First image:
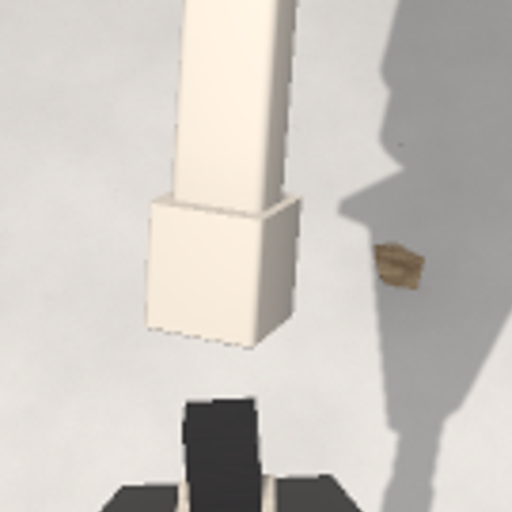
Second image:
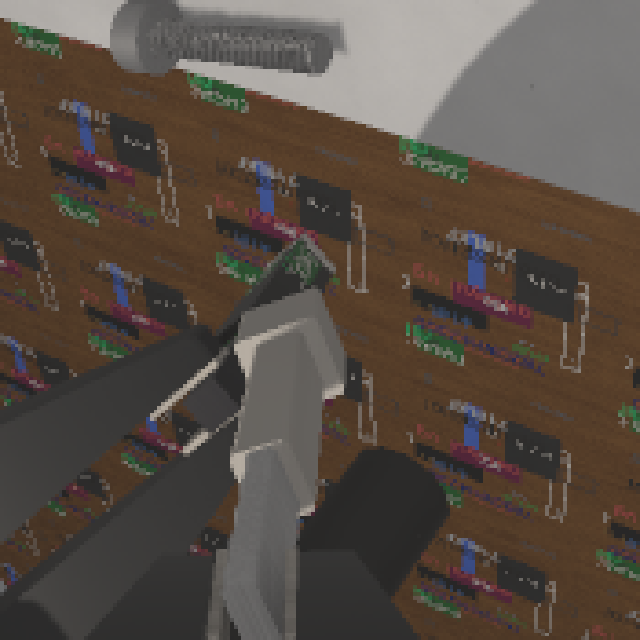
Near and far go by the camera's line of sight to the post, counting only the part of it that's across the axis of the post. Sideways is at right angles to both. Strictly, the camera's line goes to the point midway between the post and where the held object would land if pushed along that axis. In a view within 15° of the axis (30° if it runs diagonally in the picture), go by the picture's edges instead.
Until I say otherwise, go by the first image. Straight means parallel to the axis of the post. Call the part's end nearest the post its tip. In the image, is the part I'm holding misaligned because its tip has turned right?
No
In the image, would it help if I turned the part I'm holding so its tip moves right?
Yes
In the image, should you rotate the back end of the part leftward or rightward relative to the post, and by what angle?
Leftward, 7.3°
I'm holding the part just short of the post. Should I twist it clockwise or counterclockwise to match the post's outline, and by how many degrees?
Counterclockwise, 20.8 degrees.
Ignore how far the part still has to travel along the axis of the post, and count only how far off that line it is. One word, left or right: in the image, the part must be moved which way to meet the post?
left
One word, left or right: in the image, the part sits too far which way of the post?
right
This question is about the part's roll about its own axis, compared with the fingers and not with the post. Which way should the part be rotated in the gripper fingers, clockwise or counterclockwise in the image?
Clockwise
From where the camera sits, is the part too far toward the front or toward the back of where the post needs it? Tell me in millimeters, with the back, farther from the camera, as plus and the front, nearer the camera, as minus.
+22.4 mm
